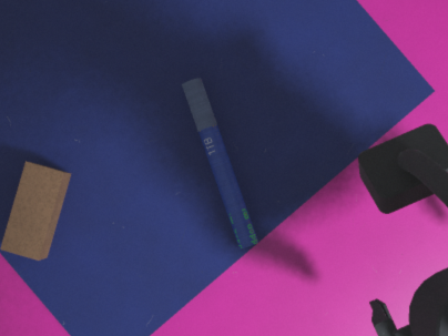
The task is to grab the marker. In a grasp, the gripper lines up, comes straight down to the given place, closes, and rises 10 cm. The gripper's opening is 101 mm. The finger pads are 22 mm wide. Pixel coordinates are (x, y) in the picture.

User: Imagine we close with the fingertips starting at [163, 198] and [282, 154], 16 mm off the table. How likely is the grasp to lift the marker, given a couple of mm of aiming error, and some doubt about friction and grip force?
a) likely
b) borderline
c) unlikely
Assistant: c
